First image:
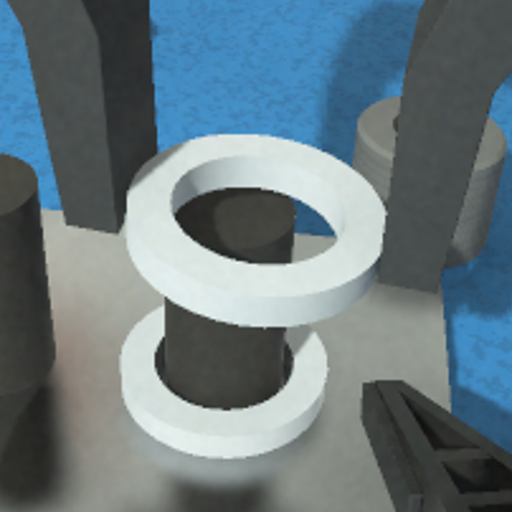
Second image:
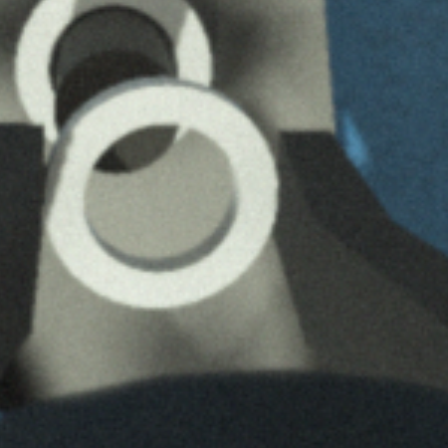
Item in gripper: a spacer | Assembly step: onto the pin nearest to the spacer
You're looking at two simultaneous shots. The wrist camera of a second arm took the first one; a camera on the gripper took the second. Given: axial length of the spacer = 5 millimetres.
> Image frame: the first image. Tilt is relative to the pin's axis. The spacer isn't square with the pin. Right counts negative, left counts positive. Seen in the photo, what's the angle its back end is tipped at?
-4°
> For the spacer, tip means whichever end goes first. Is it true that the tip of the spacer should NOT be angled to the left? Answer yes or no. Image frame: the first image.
yes
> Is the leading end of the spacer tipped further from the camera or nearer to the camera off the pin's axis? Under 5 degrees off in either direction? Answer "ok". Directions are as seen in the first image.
ok
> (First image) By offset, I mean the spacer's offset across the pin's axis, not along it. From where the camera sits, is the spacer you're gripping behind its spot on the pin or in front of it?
In front
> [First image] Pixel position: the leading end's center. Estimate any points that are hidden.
(254, 238)
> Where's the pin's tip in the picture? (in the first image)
(229, 209)
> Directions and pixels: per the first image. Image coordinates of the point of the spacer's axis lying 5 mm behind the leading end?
(258, 207)
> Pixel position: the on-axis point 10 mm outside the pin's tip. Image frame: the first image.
(232, 147)
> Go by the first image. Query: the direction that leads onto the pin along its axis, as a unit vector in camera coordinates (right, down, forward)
[-0.04, 0.81, 0.58]
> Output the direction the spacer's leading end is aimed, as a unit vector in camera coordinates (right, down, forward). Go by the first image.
[-0.11, 0.78, 0.62]
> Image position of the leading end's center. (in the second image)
(157, 186)
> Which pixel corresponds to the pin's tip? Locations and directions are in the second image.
(117, 112)
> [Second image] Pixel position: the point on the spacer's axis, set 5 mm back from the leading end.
(161, 199)
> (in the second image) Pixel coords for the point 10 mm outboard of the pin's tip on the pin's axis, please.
(119, 131)
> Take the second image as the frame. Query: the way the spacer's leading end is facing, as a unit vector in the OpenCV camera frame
[-0.10, -0.24, 0.97]
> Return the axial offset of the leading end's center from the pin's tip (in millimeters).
3.3
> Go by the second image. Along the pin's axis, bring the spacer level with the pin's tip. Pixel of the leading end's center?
(155, 179)
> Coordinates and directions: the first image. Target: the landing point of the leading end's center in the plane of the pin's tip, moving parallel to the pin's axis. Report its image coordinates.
(252, 258)
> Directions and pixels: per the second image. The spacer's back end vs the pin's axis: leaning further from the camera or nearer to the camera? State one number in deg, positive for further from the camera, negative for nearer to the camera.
3
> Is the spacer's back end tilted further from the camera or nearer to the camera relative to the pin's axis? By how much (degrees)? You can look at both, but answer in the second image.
3 degrees further
